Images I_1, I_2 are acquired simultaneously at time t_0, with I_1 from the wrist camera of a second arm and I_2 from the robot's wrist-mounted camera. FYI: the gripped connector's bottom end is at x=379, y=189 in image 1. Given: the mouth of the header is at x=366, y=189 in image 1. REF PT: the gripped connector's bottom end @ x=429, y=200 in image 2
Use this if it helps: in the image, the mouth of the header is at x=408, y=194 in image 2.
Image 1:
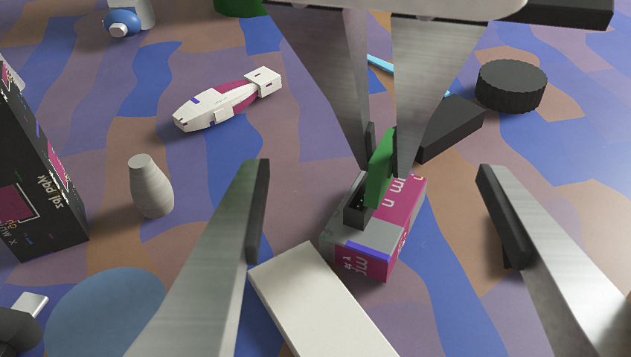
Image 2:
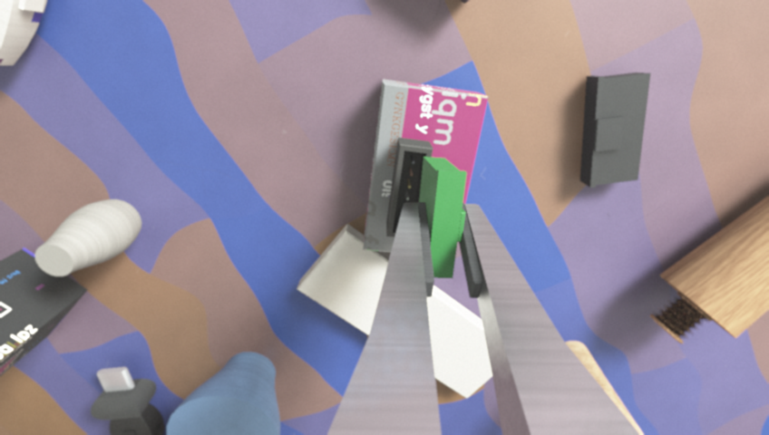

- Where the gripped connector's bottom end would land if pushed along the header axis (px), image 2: x=428, y=197
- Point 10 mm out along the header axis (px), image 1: x=367, y=175
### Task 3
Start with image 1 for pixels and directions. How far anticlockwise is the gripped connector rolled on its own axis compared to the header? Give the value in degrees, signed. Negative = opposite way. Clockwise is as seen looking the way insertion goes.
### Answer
3
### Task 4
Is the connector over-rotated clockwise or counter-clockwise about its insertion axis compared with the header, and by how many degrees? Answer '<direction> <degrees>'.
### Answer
counter-clockwise 3
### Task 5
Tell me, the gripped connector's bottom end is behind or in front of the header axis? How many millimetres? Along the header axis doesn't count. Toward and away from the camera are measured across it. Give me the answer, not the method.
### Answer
In front, 2 mm
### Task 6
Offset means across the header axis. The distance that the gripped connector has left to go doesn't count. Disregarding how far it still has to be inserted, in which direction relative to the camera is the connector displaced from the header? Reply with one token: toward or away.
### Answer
toward
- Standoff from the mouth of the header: 3 mm
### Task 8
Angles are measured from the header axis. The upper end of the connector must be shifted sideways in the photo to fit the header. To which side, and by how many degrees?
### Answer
Left, 4°
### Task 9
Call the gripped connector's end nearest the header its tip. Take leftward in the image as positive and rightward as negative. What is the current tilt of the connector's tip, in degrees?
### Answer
4°
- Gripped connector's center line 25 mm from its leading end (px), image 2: x=445, y=225
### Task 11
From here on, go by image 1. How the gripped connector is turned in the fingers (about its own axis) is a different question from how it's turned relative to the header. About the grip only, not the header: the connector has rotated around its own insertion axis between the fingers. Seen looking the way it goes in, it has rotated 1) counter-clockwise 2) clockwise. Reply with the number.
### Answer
2
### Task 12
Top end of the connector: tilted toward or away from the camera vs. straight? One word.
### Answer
away
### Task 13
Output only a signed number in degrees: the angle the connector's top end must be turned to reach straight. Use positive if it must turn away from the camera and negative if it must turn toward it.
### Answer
-3
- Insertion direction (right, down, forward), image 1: [0.03, 0.73, 0.68]
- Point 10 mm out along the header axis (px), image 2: x=411, y=204
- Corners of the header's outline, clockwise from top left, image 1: x=370, y=170, x=383, y=173, x=362, y=211, x=347, y=207
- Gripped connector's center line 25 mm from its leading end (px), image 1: x=386, y=148
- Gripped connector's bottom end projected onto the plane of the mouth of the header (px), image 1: x=379, y=194
